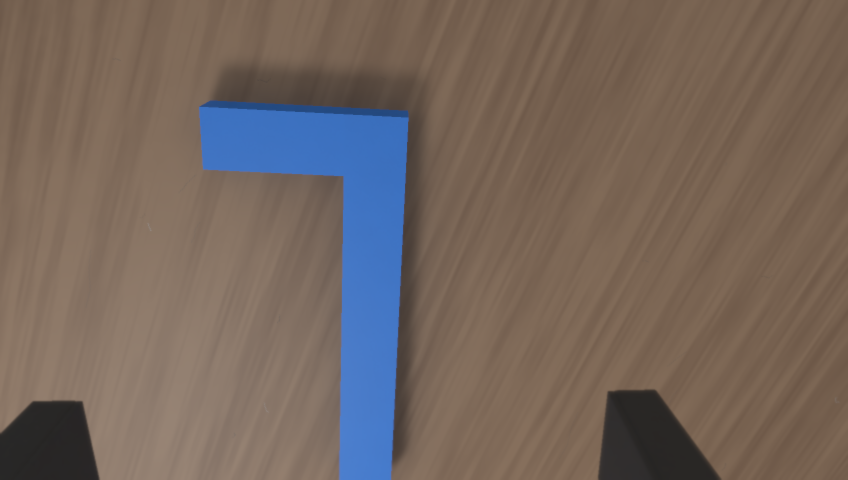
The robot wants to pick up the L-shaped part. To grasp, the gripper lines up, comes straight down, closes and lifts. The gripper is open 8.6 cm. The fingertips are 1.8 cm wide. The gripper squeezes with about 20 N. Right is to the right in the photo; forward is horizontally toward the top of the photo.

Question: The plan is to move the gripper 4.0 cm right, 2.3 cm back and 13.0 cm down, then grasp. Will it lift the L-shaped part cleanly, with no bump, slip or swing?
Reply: No

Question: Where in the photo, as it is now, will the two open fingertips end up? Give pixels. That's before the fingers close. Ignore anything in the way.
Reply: [370, 268] and [603, 265]
